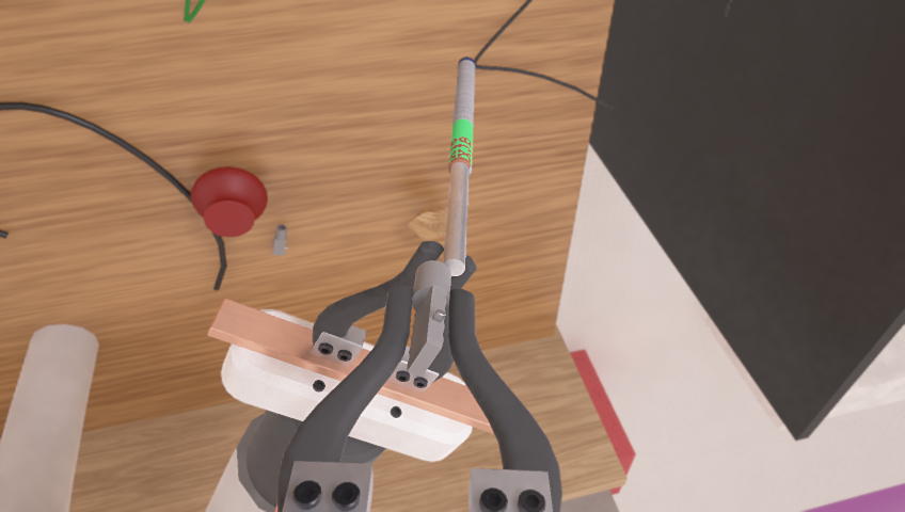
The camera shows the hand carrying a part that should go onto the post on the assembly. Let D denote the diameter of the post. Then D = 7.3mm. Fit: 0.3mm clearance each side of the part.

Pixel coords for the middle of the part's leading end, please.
(433, 274)
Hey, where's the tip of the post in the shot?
(453, 267)
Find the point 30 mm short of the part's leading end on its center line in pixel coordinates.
(426, 337)
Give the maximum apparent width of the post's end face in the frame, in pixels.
23 px
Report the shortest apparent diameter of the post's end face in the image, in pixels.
17 px
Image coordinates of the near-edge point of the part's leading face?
(434, 260)
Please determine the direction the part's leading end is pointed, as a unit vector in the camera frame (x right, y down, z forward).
[0.04, -0.55, 0.83]
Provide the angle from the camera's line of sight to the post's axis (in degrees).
40.1°
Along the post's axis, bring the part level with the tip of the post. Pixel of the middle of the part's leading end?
(433, 271)
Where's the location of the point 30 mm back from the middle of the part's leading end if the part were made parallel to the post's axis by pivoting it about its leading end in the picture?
(426, 344)
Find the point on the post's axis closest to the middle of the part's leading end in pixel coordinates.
(453, 271)
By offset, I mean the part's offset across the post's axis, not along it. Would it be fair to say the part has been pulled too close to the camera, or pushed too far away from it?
pushed
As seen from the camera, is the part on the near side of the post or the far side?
far
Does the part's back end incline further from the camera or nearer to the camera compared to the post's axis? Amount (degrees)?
nearer, 5.5°
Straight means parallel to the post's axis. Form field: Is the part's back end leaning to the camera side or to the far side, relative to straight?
The back end leans 5.5° to the camera side.
